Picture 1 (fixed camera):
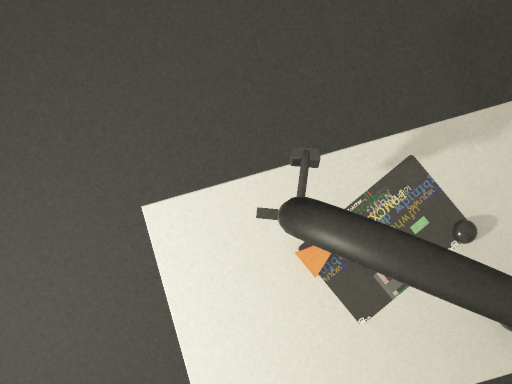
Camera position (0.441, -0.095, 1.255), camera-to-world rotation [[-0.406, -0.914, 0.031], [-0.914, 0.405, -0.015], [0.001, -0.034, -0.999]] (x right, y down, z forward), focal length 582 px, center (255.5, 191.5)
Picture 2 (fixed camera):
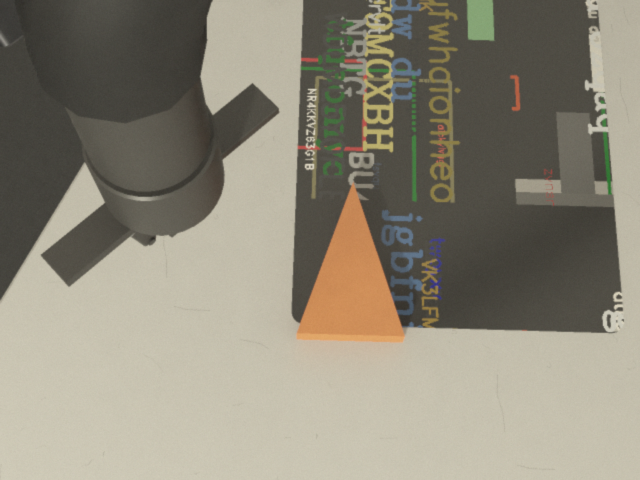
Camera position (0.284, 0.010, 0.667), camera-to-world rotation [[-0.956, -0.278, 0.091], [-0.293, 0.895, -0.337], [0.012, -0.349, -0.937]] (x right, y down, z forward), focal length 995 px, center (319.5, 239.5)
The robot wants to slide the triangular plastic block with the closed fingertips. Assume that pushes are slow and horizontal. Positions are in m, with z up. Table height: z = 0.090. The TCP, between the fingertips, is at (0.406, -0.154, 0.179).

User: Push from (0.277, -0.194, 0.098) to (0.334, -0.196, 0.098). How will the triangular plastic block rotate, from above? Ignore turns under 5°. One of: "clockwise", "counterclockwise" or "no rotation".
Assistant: counterclockwise
